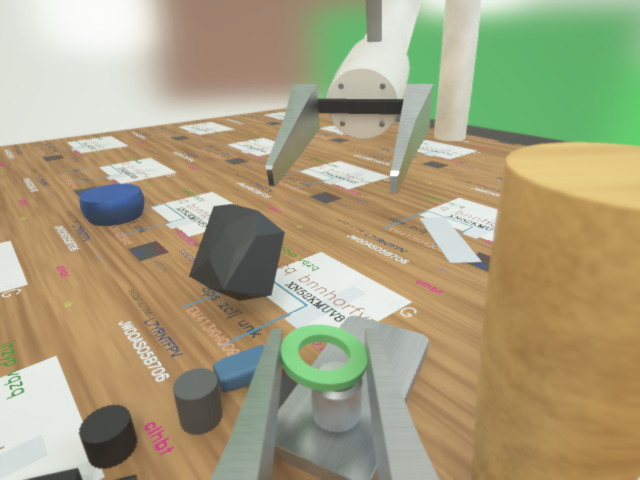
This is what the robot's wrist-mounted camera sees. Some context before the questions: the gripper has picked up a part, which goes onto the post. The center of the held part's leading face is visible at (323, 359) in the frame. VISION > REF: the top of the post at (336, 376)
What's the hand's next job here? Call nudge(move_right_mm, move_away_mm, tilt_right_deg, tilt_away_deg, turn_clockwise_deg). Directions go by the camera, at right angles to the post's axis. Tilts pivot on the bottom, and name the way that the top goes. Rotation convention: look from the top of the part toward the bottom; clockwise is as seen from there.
nudge(5.7, -7.4, -7, 0, 0)
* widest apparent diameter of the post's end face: 42 px
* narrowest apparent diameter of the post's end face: 30 px
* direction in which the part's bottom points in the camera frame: [-0.11, 0.89, 0.44]
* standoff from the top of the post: 0.0024 m
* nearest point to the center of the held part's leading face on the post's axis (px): (336, 371)
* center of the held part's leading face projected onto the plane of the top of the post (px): (323, 363)
